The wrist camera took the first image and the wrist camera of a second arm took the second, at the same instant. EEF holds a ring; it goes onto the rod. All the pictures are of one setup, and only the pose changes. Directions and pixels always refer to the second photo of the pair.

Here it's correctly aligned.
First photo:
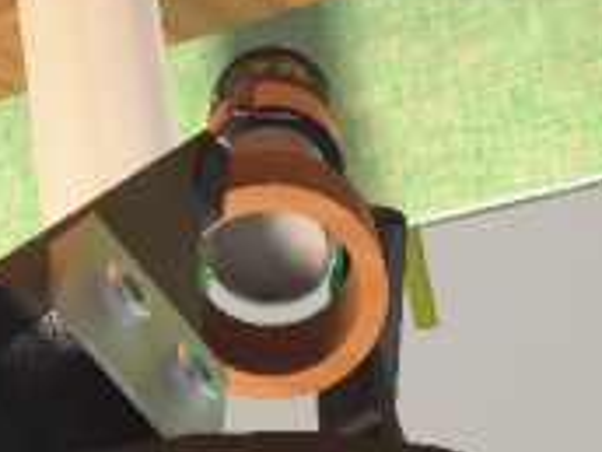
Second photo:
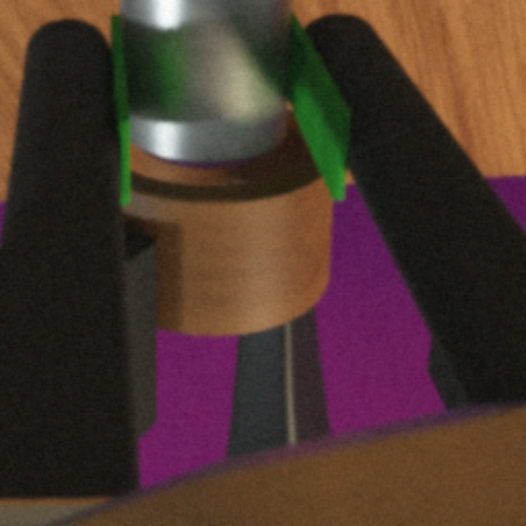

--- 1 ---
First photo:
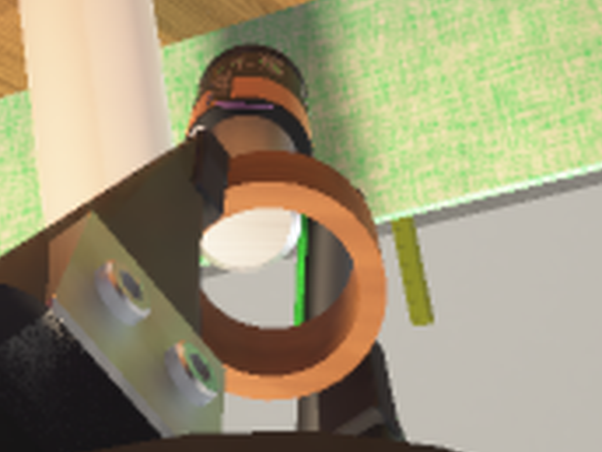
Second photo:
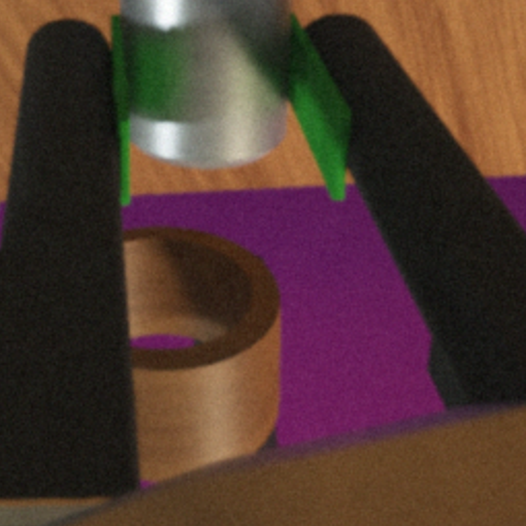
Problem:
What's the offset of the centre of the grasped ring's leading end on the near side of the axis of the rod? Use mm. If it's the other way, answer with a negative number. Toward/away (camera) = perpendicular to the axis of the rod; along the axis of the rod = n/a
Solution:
-4

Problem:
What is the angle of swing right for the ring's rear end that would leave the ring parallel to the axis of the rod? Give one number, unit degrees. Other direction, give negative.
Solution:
-1
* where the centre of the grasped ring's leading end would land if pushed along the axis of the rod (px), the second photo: [160, 126]

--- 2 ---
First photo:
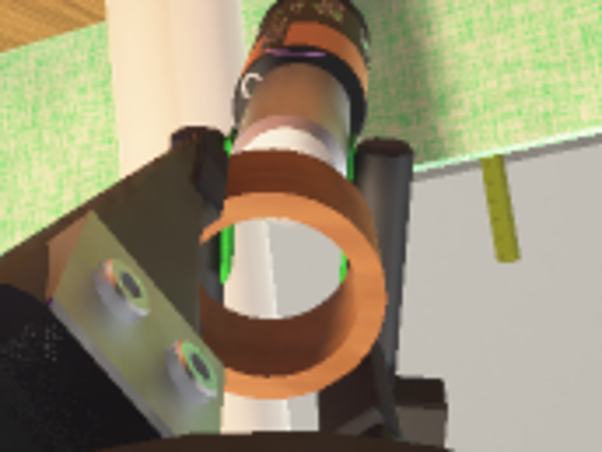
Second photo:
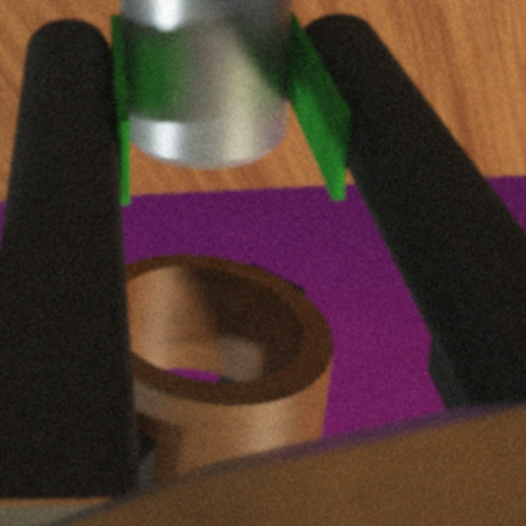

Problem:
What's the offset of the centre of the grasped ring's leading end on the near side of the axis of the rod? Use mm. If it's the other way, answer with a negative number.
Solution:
2

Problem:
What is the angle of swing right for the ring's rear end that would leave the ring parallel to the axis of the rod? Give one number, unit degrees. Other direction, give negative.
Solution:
4
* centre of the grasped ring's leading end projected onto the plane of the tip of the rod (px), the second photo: [209, 145]

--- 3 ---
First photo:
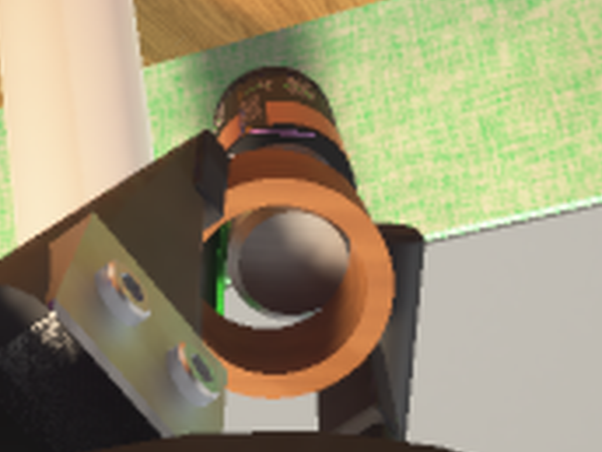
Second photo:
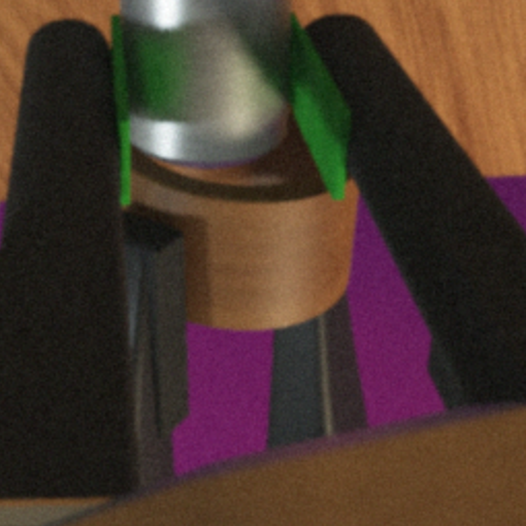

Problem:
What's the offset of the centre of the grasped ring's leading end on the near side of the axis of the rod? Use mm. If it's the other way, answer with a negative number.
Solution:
-3

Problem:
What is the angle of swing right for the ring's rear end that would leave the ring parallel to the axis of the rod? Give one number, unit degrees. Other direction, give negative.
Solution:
2
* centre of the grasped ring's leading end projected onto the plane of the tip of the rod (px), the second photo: [232, 131]

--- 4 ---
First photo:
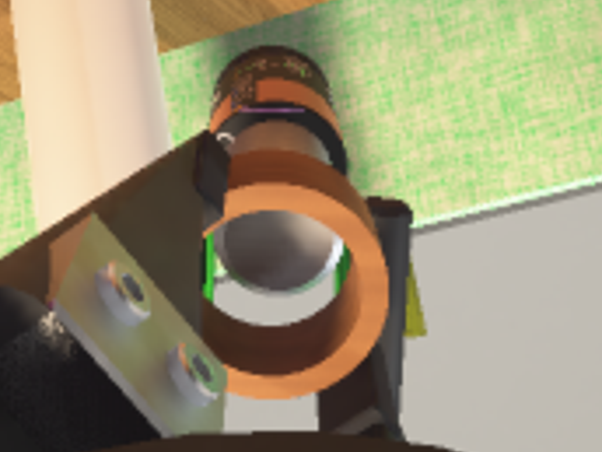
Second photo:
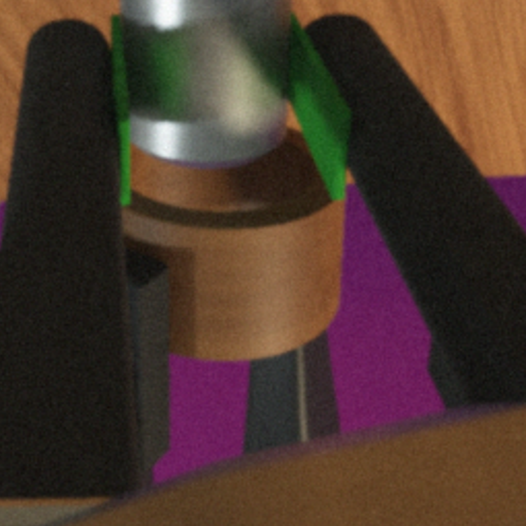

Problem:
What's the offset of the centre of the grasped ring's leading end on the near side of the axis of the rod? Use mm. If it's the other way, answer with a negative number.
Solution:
1

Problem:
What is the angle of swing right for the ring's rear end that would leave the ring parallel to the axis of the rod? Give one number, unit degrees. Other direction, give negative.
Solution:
0
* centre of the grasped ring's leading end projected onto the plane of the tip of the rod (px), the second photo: [213, 140]

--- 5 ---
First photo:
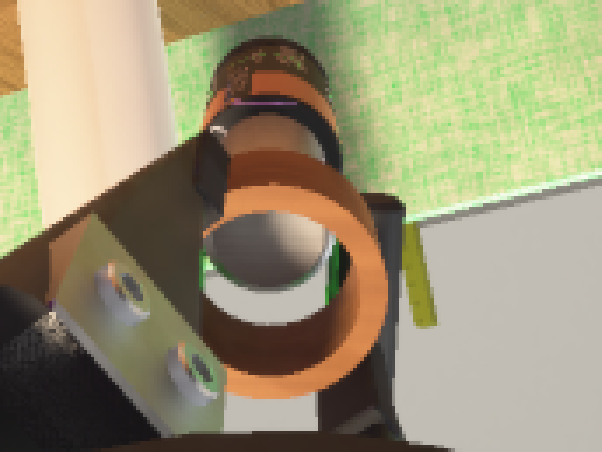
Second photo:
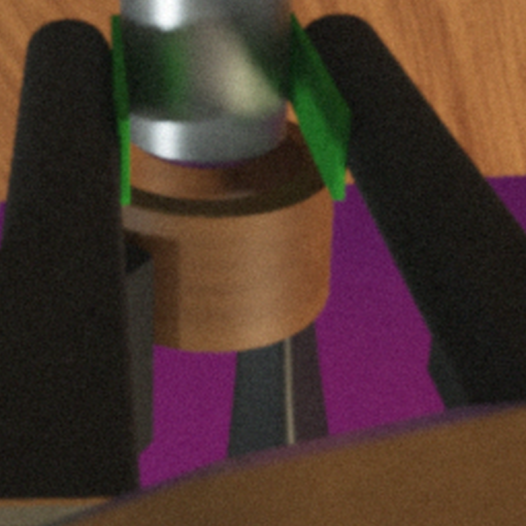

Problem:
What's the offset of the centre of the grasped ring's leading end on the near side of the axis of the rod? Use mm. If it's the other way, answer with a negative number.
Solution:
2

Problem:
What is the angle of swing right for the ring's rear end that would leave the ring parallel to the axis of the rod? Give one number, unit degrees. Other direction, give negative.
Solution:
0
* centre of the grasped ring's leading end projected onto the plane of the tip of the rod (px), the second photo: [200, 145]
